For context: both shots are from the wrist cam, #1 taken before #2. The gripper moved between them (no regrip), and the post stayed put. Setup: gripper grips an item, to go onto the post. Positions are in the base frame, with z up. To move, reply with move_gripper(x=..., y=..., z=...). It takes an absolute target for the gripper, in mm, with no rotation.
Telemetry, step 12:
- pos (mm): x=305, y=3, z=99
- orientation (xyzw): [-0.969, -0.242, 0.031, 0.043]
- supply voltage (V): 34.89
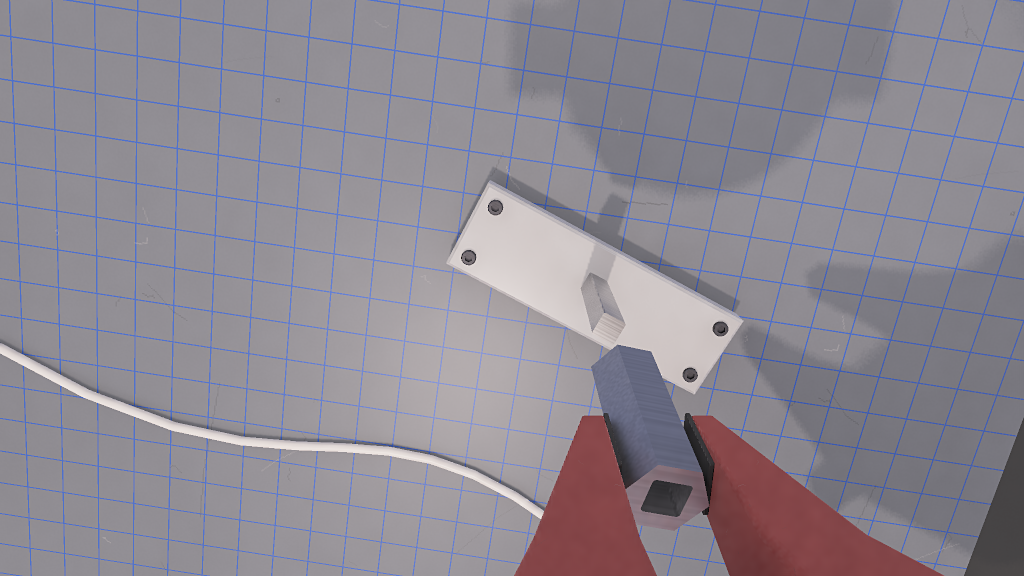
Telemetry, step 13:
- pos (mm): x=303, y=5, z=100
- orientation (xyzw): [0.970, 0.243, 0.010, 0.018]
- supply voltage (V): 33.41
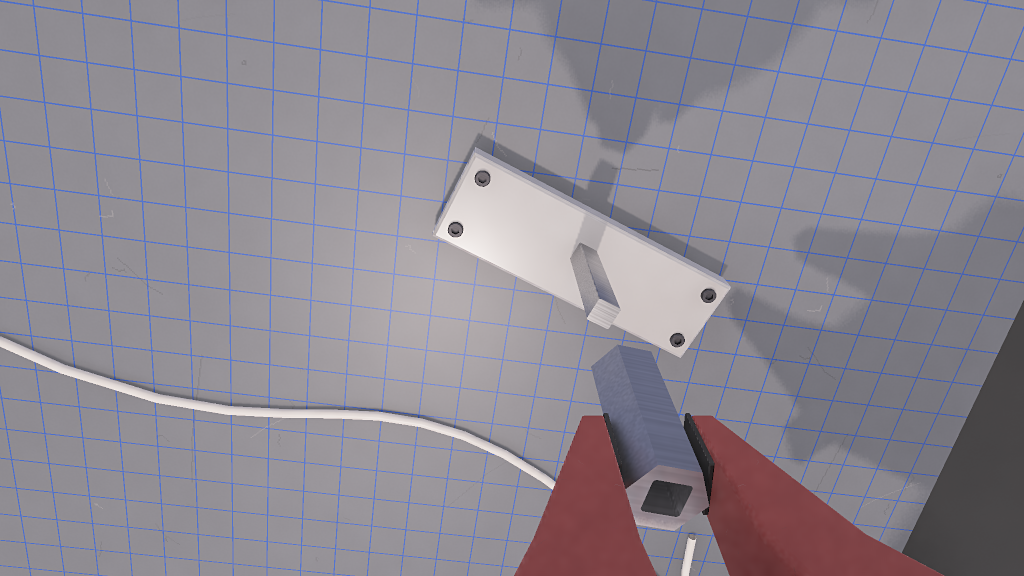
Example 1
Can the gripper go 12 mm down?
move_gripper(x=303, y=5, z=88)
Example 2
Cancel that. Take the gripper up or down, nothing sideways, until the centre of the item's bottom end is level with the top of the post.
move_gripper(x=303, y=5, z=72)
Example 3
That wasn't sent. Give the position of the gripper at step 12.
x=305, y=3, z=99
